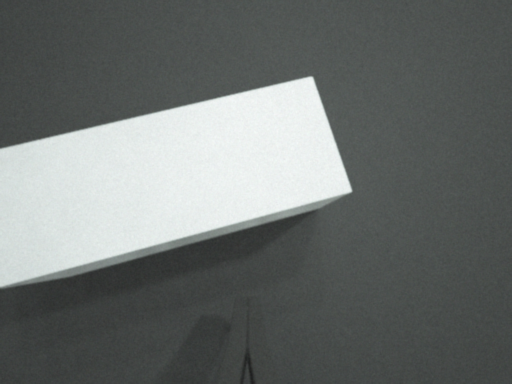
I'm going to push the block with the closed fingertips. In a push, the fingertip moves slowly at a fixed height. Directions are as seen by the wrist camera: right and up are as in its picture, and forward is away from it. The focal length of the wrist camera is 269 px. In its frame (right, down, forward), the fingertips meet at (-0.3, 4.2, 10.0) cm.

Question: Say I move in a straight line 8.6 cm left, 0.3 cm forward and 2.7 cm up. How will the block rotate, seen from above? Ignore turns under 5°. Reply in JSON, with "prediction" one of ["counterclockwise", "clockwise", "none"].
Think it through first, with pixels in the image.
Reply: The push goes from (247, 304) to (22, 231).
In the image, it goes mostly left.
The center of mass is at (177, 187).
The push's line passes below the center of mass.
Pushing left, below the center of mass, turns it clockwise.
Answer: {"prediction": "clockwise"}
